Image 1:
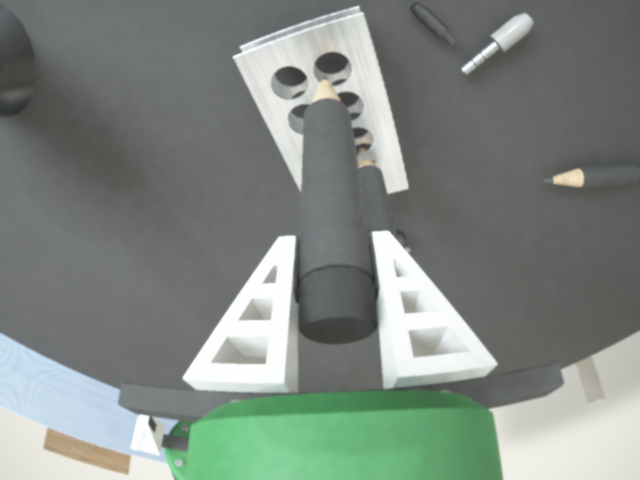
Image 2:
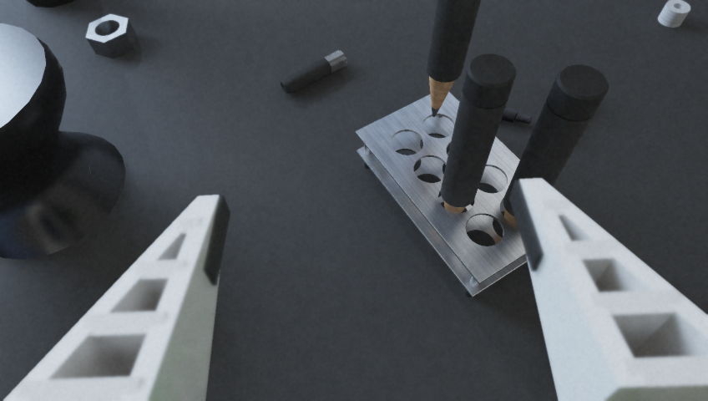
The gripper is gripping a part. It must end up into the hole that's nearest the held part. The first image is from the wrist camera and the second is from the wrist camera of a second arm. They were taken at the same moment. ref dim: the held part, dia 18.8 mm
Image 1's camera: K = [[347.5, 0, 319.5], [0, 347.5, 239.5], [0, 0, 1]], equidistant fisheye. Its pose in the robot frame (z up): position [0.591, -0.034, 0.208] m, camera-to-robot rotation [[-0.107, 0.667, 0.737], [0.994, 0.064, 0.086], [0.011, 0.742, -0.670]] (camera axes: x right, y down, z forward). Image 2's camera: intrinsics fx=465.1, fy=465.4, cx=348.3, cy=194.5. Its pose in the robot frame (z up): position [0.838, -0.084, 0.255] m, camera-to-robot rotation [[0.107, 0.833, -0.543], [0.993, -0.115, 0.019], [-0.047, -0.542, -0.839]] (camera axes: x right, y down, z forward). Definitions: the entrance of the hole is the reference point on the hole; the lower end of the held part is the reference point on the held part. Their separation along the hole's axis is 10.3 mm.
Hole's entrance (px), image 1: [332, 69]
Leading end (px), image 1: [324, 76]
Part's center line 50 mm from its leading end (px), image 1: [328, 133]
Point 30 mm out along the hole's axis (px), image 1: [335, 92]
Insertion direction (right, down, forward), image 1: [-0.01, -0.74, 0.67]
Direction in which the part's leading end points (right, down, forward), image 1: [-0.02, -0.79, 0.61]
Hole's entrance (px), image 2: [438, 125]
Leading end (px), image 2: [433, 115]
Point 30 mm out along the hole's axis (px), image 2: [444, 90]
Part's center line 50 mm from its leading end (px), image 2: [447, 53]
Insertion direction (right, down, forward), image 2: [0.05, 0.54, 0.84]
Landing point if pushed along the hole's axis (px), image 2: [432, 127]
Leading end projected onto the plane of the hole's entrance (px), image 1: [324, 69]
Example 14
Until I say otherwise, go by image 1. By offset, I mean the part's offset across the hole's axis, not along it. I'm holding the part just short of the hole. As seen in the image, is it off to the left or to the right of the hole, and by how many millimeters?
To the left, 4.3 mm
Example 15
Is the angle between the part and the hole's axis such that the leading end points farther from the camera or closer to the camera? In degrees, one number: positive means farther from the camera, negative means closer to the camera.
-4
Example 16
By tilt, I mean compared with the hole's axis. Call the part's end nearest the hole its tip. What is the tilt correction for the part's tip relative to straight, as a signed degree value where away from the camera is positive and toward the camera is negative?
+4°
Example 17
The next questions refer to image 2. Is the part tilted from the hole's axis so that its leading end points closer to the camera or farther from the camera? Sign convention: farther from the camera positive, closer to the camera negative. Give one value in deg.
4
